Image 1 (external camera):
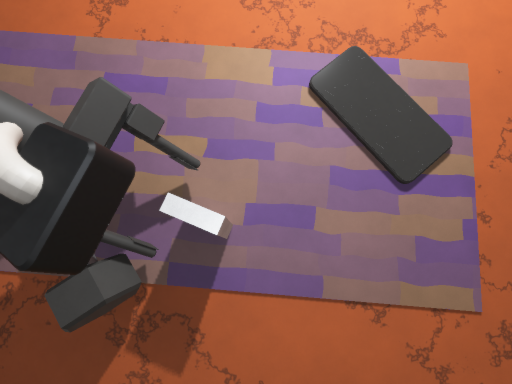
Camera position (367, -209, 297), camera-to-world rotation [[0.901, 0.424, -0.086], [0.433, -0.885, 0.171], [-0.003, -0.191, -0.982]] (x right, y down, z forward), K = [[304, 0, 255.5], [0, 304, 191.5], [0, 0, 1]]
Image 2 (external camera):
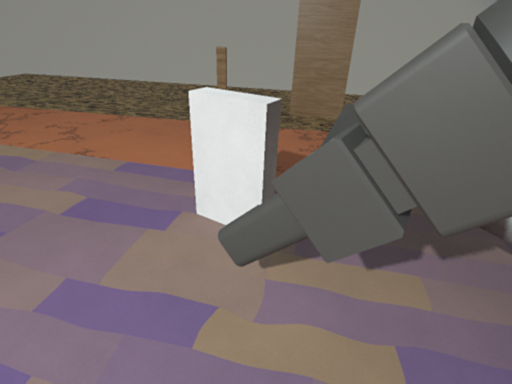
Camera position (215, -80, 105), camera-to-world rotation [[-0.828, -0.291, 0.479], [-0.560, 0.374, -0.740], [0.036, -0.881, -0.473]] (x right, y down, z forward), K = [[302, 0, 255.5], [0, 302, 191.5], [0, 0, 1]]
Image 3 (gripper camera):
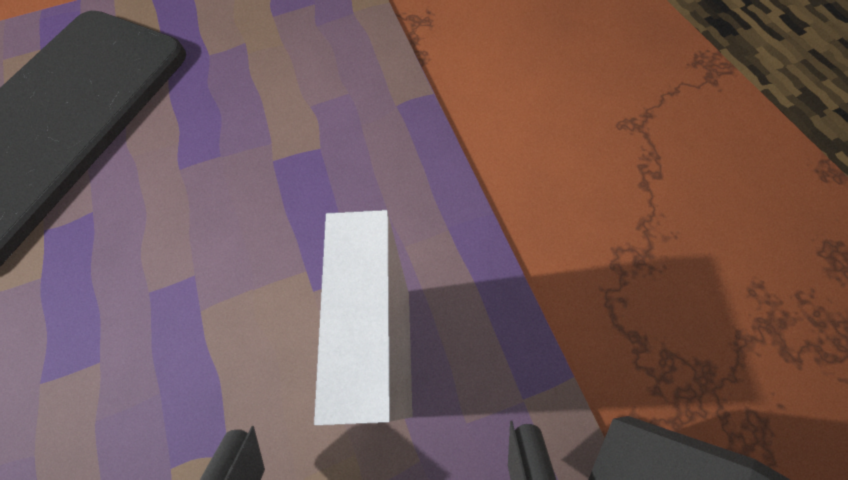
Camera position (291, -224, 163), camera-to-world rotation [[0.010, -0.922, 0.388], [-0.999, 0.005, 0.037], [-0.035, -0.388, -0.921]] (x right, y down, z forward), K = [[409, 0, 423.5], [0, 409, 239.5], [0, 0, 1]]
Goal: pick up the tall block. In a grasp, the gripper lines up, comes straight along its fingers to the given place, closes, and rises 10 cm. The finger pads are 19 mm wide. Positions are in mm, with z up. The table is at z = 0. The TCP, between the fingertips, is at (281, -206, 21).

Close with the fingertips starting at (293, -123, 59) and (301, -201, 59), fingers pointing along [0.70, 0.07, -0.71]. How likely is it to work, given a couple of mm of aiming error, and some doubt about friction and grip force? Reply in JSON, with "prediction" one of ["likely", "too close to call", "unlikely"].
{"prediction": "unlikely"}
